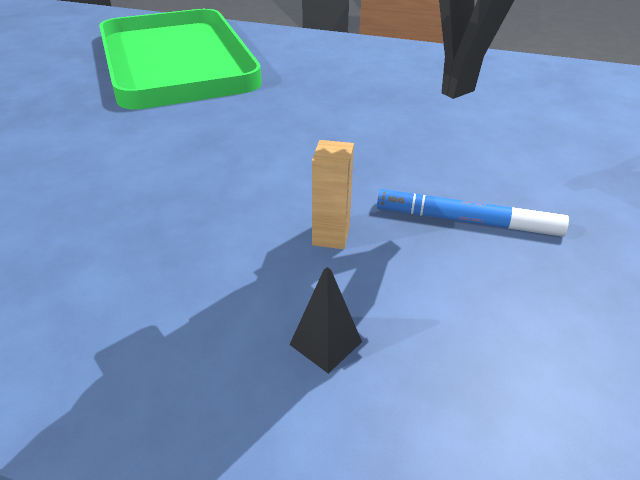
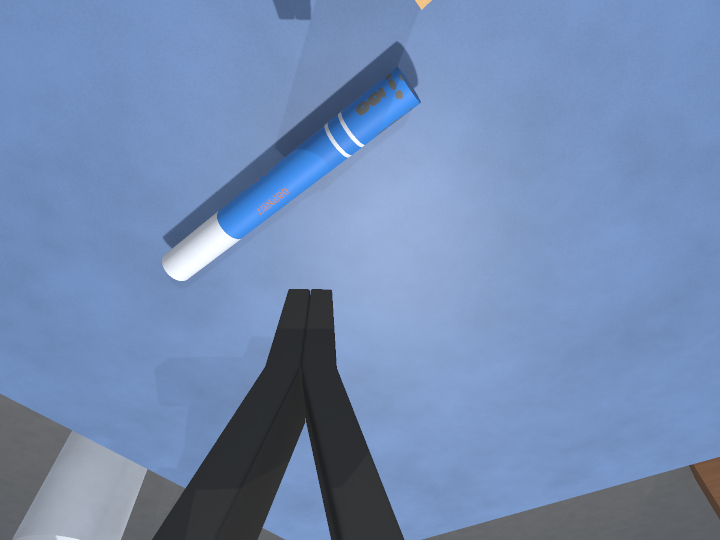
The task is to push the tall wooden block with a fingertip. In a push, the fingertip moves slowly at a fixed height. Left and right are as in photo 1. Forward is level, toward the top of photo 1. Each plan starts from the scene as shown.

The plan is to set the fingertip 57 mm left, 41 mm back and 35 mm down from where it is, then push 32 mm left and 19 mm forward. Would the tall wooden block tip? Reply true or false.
true

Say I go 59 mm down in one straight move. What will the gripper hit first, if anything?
Nothing

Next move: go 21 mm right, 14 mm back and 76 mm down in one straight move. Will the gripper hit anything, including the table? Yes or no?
No
